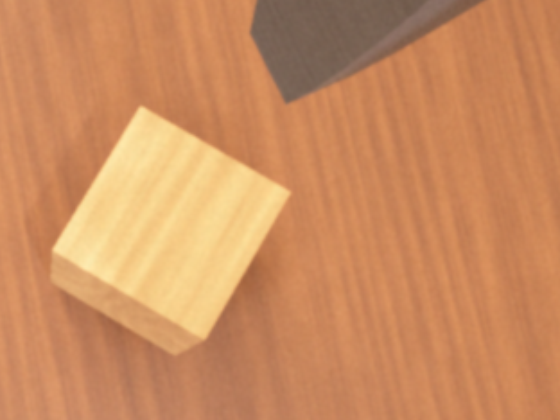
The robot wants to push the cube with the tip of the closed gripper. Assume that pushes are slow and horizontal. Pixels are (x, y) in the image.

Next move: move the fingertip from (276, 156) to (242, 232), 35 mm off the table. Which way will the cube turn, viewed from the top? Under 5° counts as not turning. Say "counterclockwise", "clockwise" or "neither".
clockwise
